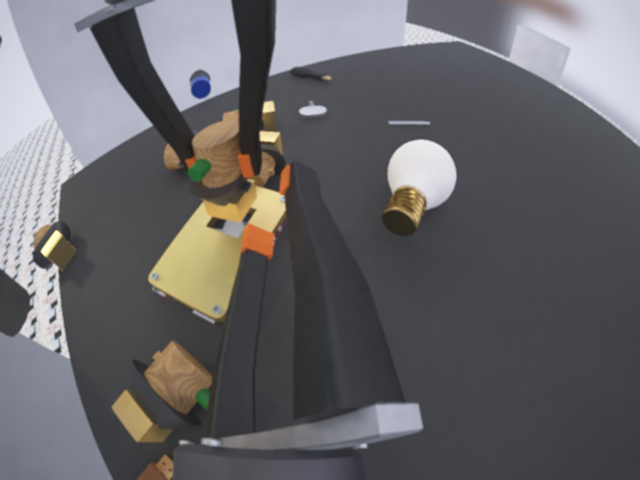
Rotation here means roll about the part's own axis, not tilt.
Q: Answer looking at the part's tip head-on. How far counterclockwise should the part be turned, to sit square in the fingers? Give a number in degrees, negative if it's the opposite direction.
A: -15.9
